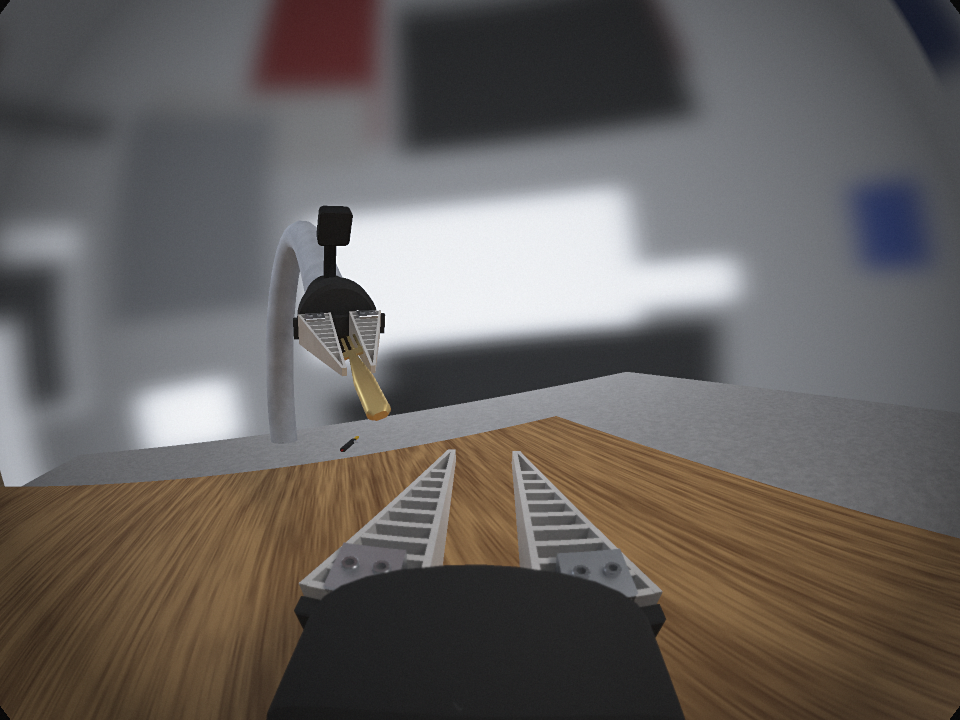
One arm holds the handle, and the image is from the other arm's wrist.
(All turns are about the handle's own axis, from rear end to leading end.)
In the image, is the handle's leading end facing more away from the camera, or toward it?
toward
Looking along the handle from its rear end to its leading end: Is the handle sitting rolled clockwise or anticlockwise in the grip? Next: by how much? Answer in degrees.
17 degrees clockwise
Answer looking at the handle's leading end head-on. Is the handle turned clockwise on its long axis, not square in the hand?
no
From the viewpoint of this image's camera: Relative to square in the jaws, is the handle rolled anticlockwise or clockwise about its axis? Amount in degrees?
17 degrees anticlockwise
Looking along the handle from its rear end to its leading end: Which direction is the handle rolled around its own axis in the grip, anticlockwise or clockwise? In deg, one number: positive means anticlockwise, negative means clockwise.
-17
